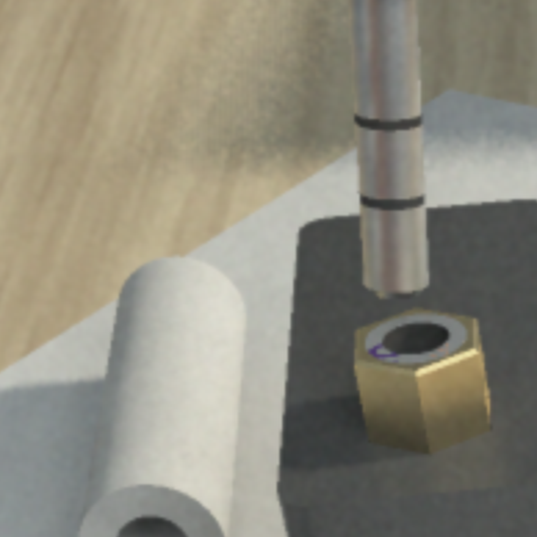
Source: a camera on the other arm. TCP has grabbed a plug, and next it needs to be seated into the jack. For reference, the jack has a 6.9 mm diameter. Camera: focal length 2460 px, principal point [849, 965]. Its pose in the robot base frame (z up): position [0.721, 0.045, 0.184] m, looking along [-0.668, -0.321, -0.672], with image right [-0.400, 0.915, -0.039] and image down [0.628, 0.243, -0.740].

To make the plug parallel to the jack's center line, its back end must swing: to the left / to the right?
left
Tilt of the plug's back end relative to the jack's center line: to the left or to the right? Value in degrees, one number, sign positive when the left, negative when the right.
-7.0
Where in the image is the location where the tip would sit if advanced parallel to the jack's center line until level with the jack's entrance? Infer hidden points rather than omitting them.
[404, 335]
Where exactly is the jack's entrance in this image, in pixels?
[415, 338]
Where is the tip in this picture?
[397, 292]
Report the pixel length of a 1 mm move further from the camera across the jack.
4.7
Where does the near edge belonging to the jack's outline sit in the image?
[418, 354]
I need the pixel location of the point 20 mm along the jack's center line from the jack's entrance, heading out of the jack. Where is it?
[382, 148]
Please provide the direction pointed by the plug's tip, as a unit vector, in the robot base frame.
[0.21, 0.00, -0.98]
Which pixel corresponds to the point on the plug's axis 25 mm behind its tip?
[384, 30]
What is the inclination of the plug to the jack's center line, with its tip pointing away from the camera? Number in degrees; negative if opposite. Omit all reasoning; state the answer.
-9.6
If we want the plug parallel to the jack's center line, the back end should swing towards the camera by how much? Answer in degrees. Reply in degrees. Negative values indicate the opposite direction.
9.6
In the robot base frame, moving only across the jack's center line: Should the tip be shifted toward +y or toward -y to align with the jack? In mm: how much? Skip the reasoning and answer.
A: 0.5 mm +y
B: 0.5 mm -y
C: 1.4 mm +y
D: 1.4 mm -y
C
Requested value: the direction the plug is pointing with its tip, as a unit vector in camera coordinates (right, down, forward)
[-0.05, 0.85, 0.52]
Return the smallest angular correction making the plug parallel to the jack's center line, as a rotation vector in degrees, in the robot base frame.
[0, 12, 0]
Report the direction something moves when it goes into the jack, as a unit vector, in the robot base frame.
[0.00, 0.00, -1.00]
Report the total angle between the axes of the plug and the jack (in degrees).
11.9°
